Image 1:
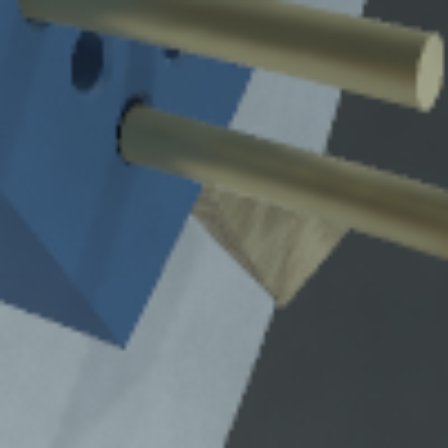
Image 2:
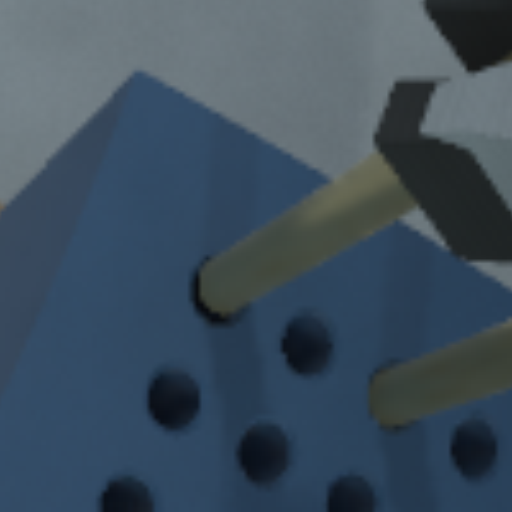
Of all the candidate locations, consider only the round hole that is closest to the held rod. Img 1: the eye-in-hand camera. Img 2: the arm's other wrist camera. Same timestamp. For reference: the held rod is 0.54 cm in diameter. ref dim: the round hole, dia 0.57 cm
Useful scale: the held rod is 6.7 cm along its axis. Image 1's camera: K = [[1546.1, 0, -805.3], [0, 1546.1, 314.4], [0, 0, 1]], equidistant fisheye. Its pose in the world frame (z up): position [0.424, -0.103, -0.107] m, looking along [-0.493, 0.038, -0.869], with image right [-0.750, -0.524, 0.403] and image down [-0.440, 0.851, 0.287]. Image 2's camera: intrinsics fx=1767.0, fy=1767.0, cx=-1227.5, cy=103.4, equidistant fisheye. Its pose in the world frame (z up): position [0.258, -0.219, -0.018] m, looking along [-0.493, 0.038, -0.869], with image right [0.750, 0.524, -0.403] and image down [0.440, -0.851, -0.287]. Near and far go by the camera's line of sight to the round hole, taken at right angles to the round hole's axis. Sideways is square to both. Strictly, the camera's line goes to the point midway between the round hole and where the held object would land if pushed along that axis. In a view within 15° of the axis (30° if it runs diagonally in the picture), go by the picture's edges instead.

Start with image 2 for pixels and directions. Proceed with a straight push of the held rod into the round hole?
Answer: Yes. It's lined up and straight, so guide it straight in.

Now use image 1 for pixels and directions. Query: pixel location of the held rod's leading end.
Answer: (134, 133)

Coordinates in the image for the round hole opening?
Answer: (136, 128)

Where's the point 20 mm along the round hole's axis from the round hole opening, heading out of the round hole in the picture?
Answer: (317, 179)

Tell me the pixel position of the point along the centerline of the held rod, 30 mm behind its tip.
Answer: (415, 214)

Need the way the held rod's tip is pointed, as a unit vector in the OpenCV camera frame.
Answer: [-0.40, -0.29, 0.87]

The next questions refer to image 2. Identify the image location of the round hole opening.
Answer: (219, 291)

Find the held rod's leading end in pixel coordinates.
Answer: (222, 285)

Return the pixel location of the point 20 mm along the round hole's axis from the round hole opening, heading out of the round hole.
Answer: (299, 244)

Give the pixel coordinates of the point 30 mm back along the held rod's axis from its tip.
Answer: (349, 208)

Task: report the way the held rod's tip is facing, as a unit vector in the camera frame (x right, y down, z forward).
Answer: [0.40, 0.29, 0.87]

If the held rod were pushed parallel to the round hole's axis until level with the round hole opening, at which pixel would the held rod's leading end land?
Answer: (222, 285)

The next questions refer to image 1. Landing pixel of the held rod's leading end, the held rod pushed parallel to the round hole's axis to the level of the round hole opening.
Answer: (133, 133)

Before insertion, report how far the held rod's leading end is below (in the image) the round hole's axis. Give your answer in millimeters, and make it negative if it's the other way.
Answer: 0.5
